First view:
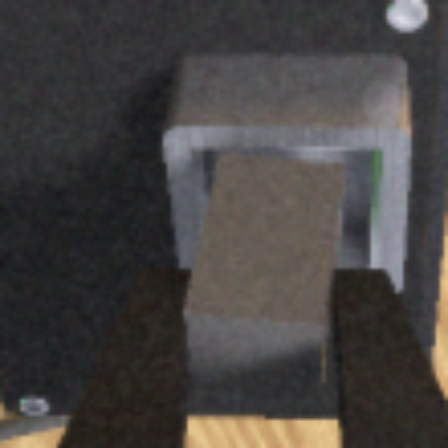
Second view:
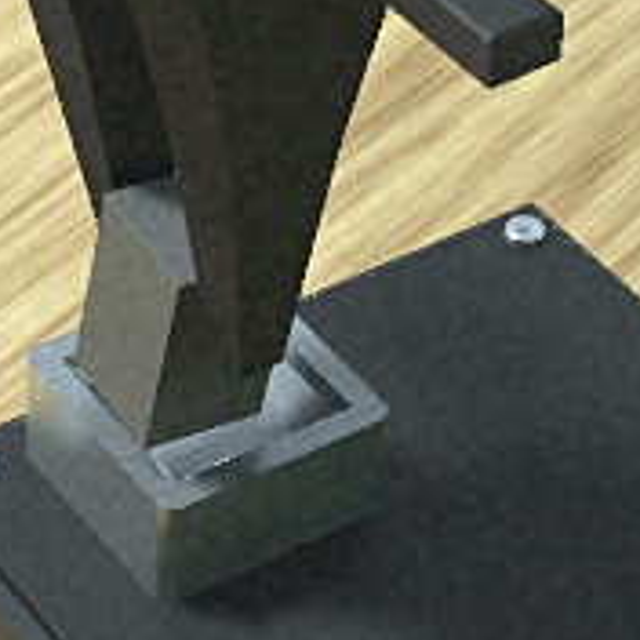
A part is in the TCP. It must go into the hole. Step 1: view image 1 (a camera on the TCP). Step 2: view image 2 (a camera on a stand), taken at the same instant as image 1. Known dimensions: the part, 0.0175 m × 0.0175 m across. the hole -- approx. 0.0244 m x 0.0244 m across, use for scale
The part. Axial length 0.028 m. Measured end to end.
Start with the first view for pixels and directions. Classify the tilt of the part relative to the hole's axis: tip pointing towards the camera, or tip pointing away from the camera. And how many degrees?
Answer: towards, 5.7°
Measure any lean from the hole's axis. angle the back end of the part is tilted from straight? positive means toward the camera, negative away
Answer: -5.7°
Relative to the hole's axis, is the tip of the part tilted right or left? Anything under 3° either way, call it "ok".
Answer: right
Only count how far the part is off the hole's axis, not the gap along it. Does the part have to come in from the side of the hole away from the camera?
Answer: No
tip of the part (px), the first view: [282, 199]
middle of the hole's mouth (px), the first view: [289, 217]
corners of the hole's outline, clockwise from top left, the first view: [201, 155], [373, 156], [369, 274], [213, 273]
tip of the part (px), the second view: [166, 386]
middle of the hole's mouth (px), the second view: [205, 382]
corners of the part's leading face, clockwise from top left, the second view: [73, 359], [189, 324], [260, 414], [142, 451]
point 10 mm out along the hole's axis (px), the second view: [208, 324]
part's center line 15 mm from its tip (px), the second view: [186, 300]
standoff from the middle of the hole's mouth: 3.0 mm
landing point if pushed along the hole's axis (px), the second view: [165, 404]
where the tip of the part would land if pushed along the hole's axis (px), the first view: [282, 185]
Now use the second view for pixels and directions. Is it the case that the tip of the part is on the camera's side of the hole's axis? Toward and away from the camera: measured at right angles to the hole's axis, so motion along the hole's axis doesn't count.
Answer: yes
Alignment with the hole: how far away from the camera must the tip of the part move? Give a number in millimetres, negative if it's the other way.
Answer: +4.4
